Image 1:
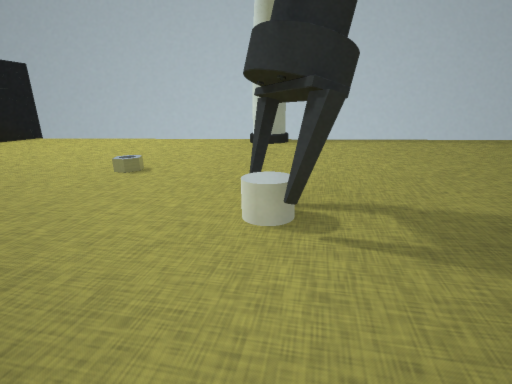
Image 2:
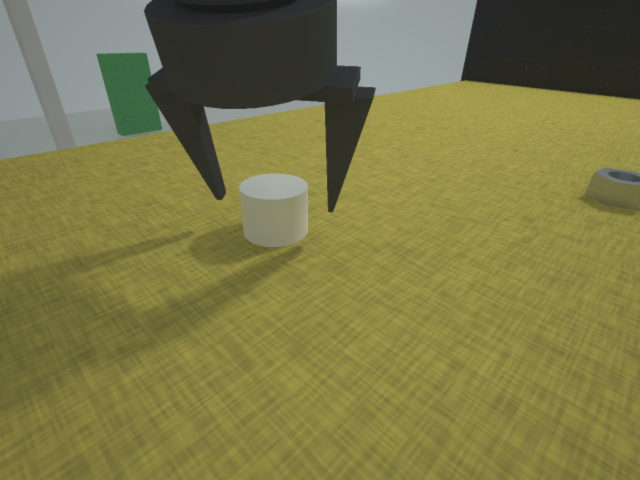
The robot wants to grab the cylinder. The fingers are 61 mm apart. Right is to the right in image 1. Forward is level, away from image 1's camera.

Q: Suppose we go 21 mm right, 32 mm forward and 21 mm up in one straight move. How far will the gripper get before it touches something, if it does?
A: All the way
